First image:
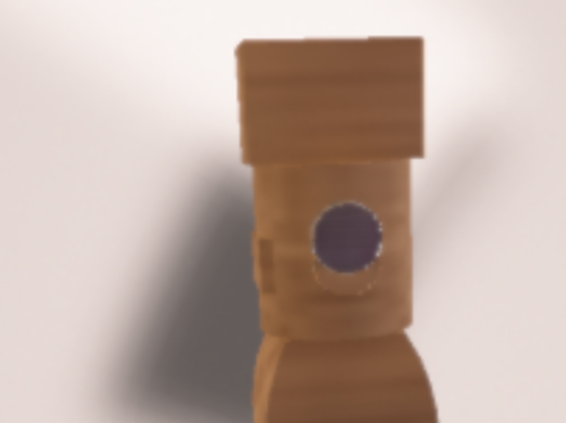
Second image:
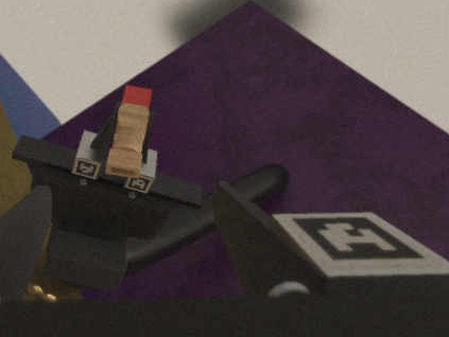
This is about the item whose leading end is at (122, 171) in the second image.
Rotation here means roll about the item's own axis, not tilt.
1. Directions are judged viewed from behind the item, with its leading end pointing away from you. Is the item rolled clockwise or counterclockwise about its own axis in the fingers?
Clockwise
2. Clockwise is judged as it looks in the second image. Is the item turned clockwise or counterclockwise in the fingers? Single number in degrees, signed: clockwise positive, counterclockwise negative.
-9.5
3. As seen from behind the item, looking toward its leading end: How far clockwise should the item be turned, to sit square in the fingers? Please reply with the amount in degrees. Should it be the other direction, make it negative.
-9.5
